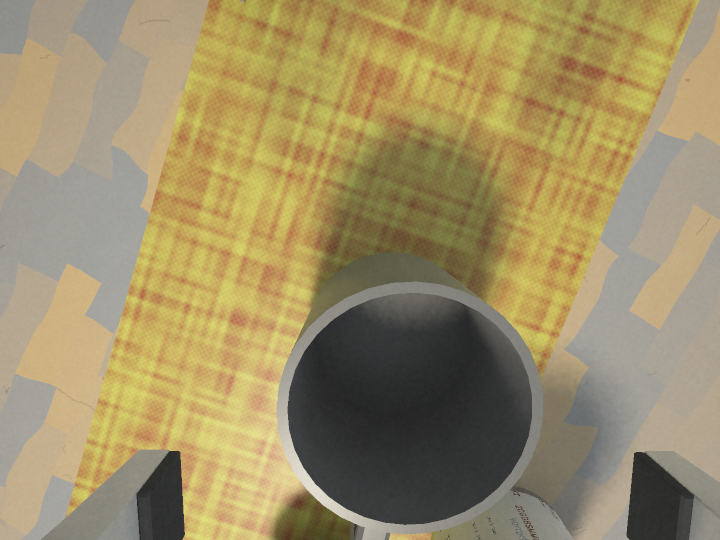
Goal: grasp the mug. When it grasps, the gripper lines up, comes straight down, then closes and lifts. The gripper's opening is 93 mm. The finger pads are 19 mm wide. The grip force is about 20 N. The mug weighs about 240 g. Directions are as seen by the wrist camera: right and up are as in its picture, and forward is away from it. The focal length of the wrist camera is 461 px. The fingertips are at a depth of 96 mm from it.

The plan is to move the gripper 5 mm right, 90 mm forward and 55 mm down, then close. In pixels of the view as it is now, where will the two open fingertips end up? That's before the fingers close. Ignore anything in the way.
[282, 521] and [512, 522]

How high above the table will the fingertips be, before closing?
58 mm

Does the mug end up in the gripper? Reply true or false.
true
